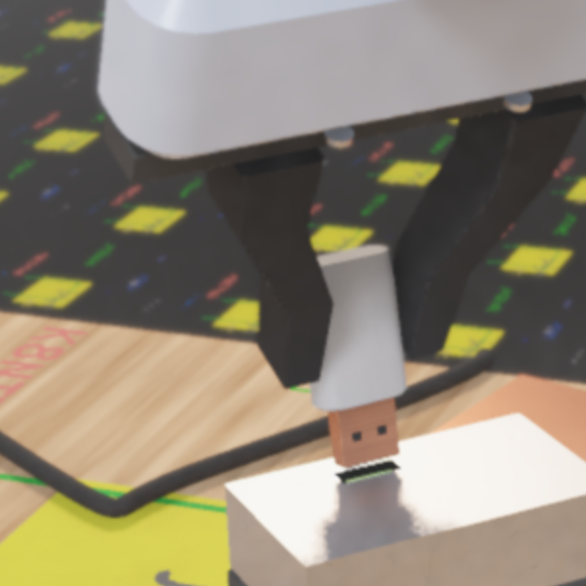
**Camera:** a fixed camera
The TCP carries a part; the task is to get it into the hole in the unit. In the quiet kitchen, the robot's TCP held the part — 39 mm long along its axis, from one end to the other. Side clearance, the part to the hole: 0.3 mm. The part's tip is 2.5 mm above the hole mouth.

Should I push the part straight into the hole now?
Not yet. Swing the part's upper end 4 degrees right and 9 degrees closer to the camera, pivoting on its tip. Then push it straight in.
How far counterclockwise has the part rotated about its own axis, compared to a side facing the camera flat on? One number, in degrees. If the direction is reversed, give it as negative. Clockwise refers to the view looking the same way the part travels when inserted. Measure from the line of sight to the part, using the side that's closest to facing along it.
+25
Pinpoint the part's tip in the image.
(367, 459)
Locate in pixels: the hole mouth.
(367, 471)
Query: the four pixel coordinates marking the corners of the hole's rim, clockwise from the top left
(331, 473), (391, 458), (403, 469), (343, 483)
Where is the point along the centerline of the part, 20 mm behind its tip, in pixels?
(355, 357)
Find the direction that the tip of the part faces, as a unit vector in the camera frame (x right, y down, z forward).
[0.11, 0.97, 0.22]
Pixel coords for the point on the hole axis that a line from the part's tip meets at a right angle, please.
(367, 459)
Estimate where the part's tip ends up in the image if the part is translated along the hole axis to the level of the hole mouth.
(368, 471)
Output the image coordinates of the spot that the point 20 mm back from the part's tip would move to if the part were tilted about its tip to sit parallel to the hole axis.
(363, 362)
